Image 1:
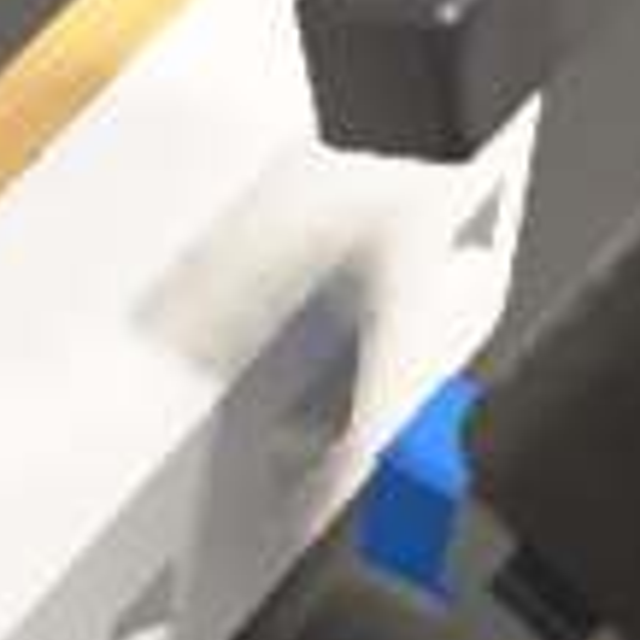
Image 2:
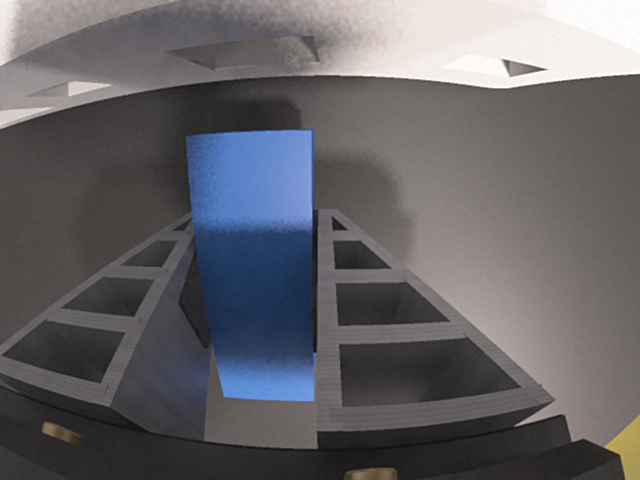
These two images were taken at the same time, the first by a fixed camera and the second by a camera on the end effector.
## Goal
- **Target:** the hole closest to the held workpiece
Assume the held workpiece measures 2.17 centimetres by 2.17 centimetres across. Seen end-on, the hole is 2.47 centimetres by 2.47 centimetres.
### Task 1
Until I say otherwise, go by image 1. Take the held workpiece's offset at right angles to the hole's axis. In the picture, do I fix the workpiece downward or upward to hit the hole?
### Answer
Fix it downward in the picture.
